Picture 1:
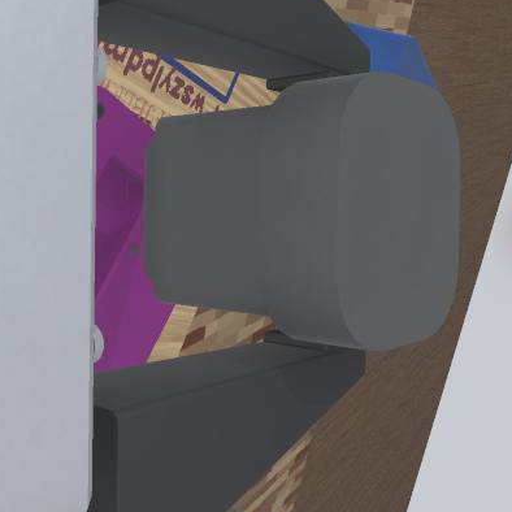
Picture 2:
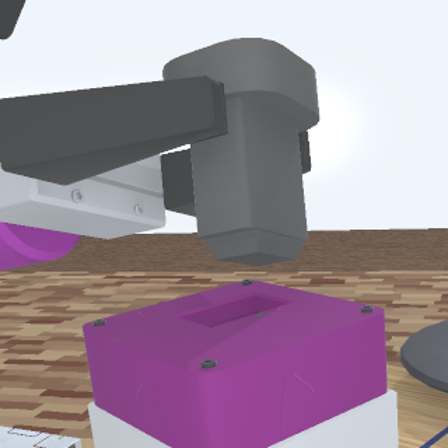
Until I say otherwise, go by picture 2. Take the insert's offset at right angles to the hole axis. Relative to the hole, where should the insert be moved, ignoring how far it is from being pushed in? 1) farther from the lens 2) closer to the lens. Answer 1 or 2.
2
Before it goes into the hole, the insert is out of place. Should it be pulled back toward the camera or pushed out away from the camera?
Pulled back
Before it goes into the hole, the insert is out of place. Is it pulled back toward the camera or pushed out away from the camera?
Pushed out
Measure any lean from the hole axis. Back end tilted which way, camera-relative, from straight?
Away from the camera.
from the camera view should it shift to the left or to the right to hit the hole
to the left
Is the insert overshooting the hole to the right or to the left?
right
